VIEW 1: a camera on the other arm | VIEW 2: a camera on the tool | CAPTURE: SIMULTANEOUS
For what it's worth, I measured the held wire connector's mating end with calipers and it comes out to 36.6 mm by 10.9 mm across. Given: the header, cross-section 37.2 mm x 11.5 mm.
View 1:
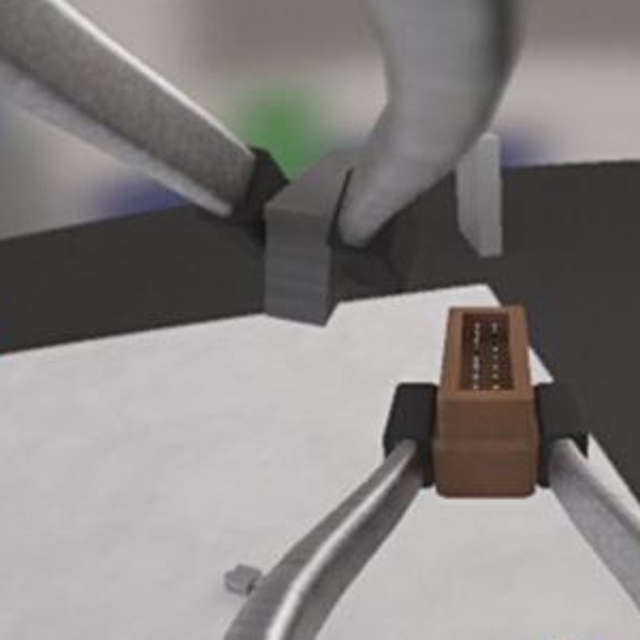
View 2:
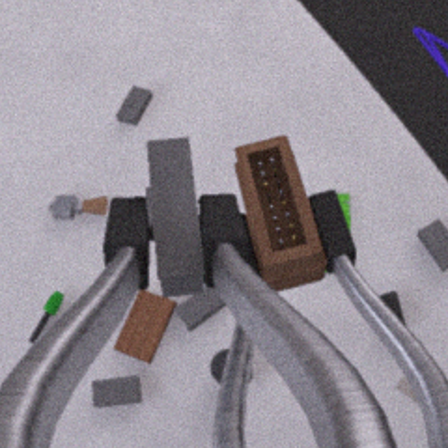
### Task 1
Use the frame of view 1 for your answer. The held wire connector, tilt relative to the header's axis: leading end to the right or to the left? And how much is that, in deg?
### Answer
left, 8.9°

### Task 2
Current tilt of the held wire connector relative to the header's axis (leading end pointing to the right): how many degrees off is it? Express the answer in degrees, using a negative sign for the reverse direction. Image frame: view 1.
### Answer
-8.9

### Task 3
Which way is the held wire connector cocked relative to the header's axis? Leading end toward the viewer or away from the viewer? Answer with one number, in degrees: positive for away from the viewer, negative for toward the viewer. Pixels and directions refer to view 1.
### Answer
4.5

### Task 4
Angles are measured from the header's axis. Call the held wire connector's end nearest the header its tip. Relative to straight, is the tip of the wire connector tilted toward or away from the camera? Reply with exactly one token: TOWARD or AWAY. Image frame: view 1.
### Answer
AWAY

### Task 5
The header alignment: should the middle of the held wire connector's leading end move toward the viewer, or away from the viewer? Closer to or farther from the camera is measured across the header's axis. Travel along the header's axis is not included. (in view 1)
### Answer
away

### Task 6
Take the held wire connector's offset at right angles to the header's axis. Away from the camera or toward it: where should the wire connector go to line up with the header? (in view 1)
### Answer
Away from it

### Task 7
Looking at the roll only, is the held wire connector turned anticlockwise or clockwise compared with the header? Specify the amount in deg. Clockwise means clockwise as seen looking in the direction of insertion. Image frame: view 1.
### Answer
clockwise, 4.6°

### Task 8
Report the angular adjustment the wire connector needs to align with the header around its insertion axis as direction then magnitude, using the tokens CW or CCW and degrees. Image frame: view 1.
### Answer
CCW 4.6

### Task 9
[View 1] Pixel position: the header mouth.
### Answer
(485, 347)

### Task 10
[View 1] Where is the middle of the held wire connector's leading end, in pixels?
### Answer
(325, 278)

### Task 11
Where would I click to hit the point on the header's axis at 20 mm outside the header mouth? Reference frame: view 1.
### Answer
(485, 262)

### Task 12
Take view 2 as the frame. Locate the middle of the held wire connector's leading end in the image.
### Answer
(177, 234)

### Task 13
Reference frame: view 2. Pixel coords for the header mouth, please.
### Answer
(276, 196)

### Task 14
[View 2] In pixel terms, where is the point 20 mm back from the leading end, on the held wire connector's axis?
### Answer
(174, 204)

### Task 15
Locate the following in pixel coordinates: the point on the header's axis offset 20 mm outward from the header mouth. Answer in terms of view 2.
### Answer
(271, 166)

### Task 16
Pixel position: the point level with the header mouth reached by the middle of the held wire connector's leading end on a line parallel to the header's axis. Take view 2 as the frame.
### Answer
(192, 262)

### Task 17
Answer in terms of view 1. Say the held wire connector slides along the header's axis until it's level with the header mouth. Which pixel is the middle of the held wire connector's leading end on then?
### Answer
(336, 381)

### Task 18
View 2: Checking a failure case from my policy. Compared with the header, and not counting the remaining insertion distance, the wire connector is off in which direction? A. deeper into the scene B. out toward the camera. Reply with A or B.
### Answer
B

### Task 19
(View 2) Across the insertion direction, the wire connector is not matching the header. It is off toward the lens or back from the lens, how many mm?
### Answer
Toward the lens, 13.3 mm.
